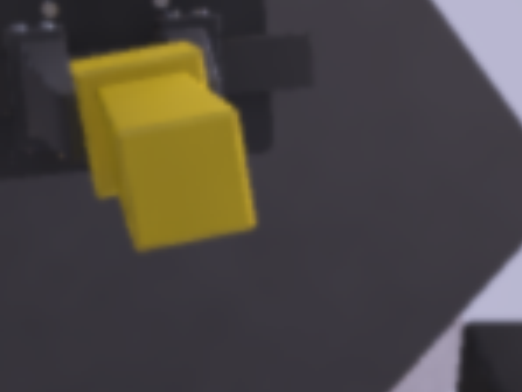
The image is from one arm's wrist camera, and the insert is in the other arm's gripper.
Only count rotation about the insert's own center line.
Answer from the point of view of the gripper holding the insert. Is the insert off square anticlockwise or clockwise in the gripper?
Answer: clockwise
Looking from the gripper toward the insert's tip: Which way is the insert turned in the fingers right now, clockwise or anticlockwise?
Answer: clockwise
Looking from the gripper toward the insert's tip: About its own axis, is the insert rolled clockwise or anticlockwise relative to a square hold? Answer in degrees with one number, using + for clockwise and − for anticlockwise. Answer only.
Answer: +5
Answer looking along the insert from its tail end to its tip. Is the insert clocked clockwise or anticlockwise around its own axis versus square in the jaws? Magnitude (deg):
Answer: 5° clockwise
